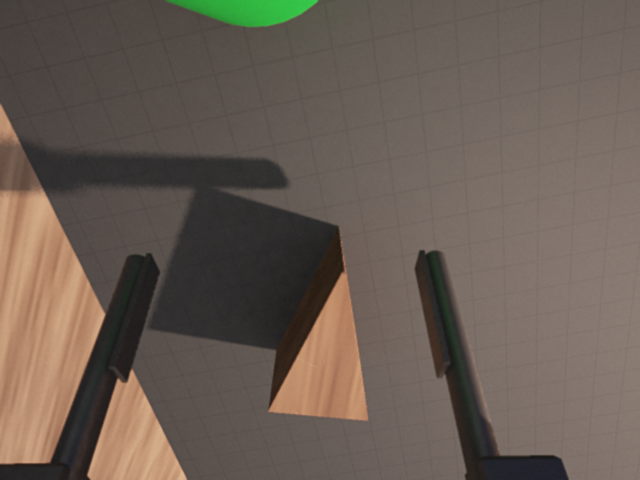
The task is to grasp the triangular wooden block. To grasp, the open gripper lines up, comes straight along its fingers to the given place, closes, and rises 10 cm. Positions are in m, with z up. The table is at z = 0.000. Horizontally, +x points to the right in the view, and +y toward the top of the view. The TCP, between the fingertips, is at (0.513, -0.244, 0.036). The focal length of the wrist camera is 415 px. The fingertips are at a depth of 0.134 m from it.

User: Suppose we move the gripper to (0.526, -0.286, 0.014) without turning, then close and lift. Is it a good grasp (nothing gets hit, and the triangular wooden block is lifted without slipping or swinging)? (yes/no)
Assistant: yes

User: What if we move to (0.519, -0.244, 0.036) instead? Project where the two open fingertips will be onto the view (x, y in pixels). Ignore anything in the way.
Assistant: (176, 262) and (436, 258)
